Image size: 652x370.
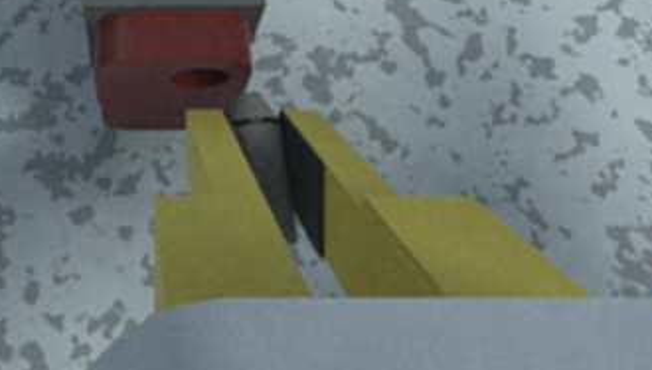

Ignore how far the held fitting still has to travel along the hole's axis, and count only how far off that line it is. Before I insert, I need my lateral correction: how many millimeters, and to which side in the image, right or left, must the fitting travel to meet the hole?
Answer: 11.8 mm, left
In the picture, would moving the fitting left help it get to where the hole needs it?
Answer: Yes
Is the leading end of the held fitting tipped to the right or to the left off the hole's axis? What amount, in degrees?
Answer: 4 degrees left
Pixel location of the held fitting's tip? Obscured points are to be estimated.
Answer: [247, 95]
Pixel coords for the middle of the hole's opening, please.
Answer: [200, 78]
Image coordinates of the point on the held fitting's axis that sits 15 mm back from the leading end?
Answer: [256, 154]
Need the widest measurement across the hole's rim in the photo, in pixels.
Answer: 61
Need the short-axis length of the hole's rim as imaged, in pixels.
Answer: 20
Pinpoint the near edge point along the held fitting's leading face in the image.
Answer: [247, 91]
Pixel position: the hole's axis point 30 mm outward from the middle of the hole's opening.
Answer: [207, 201]
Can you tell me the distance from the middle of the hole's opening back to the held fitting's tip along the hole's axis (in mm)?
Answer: 3.7
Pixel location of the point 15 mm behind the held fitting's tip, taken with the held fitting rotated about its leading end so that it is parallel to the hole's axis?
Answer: [252, 154]
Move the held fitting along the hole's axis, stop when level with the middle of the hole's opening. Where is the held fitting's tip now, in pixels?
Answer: [245, 81]
